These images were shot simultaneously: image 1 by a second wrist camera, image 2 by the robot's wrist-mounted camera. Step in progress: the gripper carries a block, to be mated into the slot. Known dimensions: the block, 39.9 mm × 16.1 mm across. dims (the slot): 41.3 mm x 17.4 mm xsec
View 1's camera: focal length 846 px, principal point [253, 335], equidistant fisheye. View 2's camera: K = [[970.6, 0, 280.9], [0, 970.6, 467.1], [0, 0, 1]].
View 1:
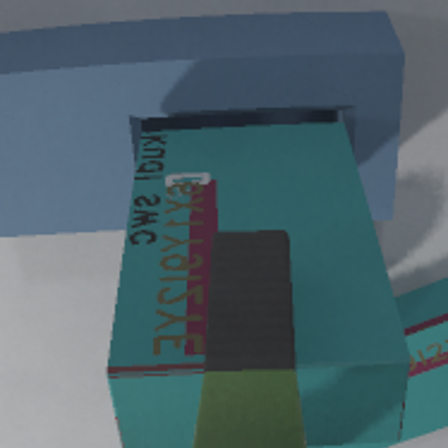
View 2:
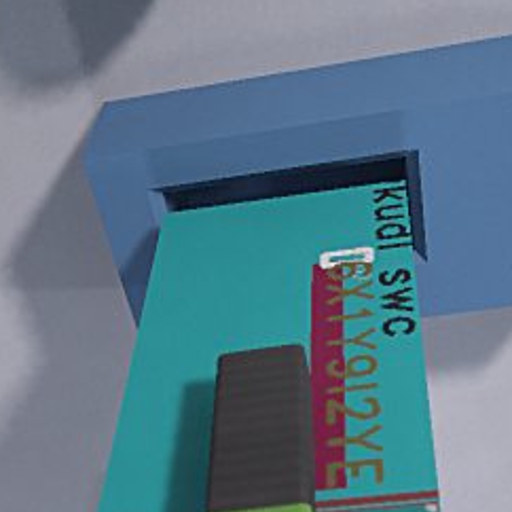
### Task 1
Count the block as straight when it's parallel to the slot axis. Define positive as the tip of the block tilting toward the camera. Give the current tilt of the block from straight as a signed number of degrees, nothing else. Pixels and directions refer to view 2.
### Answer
2
